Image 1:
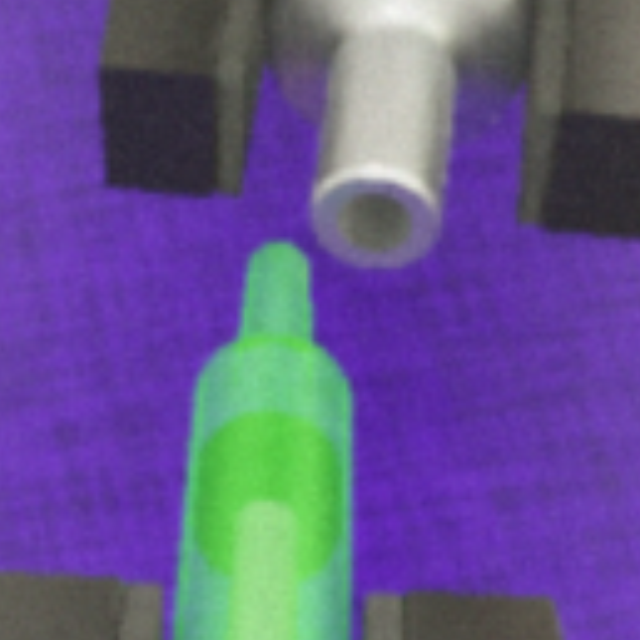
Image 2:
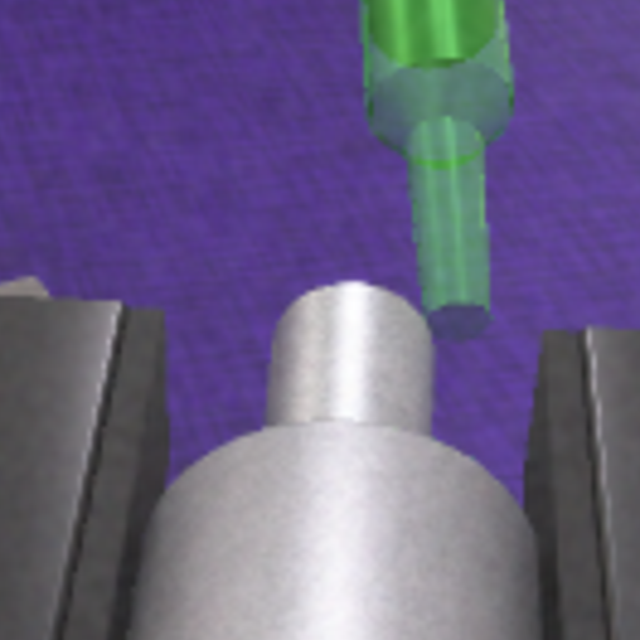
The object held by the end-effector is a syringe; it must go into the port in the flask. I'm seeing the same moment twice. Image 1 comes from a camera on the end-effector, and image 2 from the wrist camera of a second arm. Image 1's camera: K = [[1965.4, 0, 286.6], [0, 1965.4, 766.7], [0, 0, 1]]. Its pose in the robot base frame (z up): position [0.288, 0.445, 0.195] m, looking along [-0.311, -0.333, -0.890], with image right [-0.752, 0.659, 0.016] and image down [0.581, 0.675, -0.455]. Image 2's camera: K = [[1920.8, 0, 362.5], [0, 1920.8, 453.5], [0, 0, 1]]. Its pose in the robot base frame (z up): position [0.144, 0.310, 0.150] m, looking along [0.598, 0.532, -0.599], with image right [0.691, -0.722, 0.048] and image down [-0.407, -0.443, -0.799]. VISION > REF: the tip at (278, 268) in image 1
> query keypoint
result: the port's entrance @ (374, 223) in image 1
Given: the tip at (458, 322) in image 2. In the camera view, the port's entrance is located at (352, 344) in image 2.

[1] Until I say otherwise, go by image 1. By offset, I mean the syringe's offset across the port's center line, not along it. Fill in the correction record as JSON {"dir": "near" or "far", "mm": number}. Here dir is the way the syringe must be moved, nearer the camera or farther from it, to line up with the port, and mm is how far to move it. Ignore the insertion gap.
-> {"dir": "near", "mm": 1.6}
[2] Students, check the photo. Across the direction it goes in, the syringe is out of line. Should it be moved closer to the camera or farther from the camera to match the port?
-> Closer
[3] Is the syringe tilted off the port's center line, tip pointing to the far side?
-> yes
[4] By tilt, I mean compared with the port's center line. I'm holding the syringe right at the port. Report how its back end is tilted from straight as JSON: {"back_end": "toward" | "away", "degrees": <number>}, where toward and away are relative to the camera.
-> {"back_end": "toward", "degrees": 16}
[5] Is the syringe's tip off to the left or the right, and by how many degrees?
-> The left, 4°
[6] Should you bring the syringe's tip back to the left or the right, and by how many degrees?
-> The right, 4°
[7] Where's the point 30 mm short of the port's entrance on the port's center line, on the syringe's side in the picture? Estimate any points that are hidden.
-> (333, 547)
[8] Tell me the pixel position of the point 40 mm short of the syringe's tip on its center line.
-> (263, 610)
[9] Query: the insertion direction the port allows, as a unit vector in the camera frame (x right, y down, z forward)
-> [0.11, -0.84, 0.52]
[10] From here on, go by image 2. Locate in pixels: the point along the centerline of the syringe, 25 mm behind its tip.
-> (433, 33)
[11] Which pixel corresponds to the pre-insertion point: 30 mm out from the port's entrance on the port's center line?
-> (366, 87)
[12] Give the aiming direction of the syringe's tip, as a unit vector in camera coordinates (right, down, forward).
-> [0.04, 0.84, -0.54]
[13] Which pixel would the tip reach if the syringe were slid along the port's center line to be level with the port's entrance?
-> (458, 365)
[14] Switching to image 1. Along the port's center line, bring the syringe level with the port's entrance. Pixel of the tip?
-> (285, 226)
